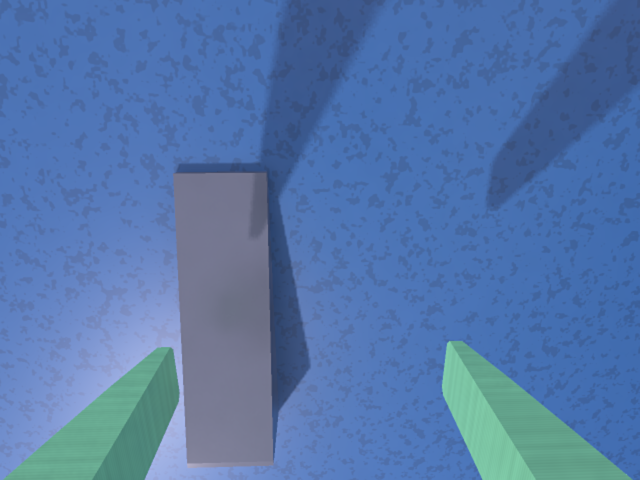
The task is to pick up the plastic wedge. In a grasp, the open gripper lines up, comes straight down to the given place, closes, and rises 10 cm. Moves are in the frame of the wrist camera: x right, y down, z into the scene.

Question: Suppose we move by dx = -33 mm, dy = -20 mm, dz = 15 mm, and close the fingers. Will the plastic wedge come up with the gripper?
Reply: No.
